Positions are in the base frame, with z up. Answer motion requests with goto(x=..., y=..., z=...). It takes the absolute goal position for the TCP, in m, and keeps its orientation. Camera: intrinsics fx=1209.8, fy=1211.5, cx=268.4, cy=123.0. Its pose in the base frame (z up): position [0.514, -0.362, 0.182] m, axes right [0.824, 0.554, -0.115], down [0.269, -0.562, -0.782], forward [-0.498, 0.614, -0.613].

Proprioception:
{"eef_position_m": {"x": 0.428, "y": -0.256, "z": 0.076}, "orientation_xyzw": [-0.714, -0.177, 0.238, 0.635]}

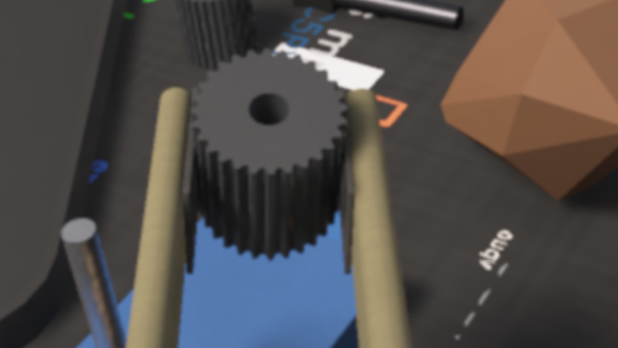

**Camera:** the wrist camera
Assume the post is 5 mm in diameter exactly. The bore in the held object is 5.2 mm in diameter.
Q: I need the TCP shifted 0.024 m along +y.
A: goto(x=0.428, y=-0.232, z=0.076)

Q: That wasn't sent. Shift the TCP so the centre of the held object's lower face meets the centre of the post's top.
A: goto(x=0.403, y=-0.271, z=0.072)
